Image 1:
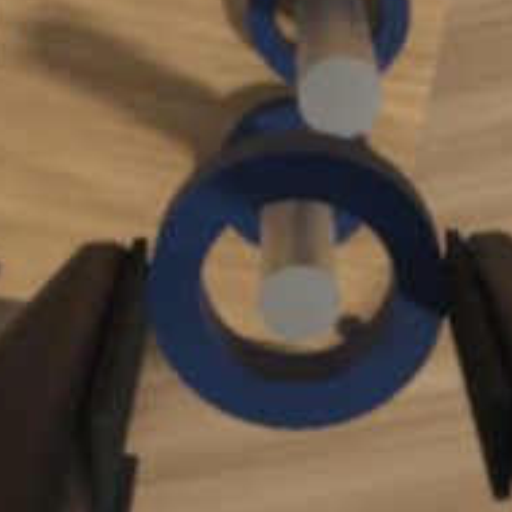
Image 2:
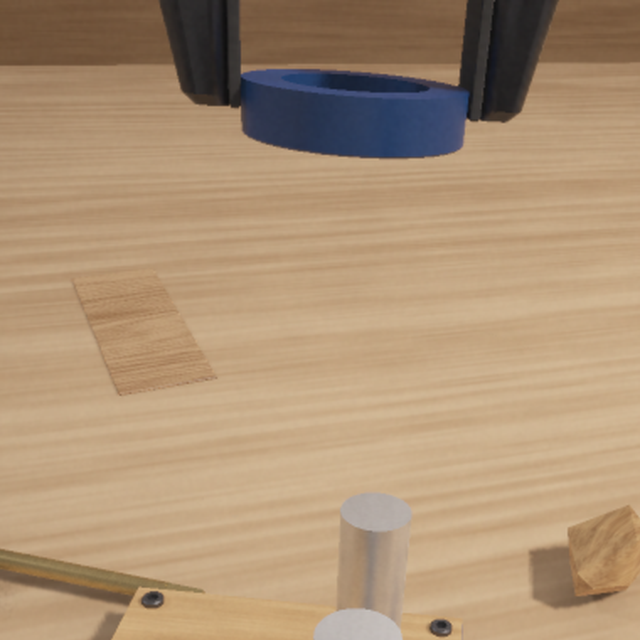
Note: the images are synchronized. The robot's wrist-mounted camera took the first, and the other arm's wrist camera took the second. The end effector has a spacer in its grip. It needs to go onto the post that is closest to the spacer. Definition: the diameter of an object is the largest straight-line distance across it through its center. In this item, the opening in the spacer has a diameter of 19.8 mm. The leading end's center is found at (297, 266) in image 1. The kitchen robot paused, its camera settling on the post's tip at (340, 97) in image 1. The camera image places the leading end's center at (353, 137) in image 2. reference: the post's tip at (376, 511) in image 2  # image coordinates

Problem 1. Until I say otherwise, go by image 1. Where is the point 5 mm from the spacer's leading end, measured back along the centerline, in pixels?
(297, 286)

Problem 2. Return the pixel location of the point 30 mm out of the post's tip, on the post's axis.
(350, 165)

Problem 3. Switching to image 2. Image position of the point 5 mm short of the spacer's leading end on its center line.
(355, 97)

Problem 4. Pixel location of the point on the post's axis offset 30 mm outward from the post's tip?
(388, 350)

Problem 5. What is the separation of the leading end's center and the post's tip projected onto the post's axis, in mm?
60.9 mm

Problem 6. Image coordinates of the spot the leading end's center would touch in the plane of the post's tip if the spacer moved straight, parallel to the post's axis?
(336, 511)

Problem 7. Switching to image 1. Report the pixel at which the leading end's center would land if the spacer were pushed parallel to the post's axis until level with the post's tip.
(292, 98)
